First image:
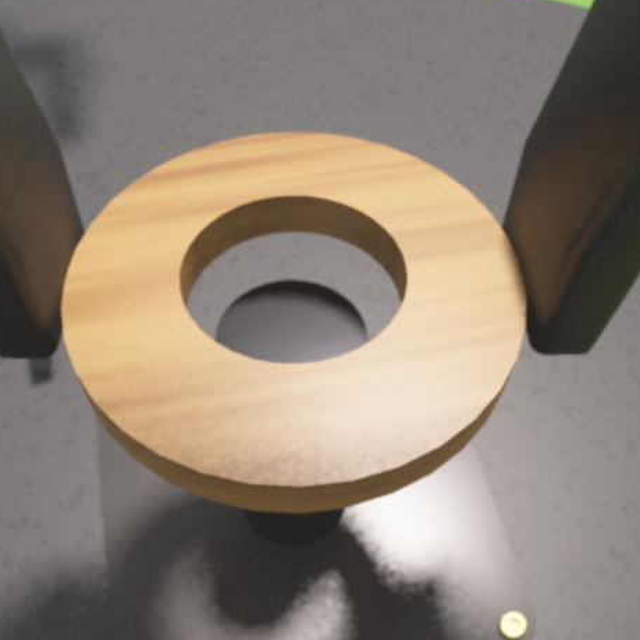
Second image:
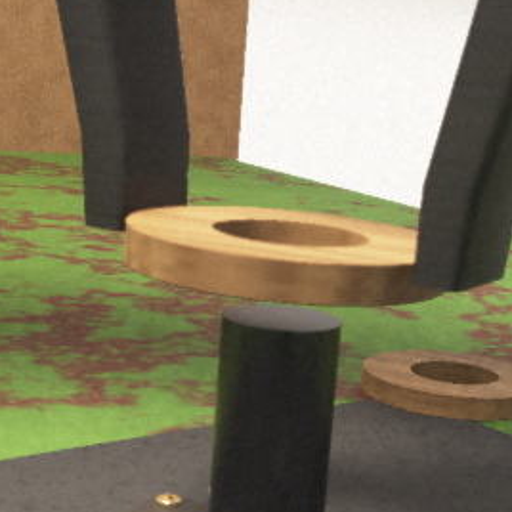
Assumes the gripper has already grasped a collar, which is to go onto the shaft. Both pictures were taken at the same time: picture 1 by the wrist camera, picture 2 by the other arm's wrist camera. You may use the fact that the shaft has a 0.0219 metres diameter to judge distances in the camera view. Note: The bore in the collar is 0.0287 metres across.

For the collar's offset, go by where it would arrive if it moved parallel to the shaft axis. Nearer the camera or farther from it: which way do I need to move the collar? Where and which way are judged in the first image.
Farther from it.
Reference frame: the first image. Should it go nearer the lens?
No
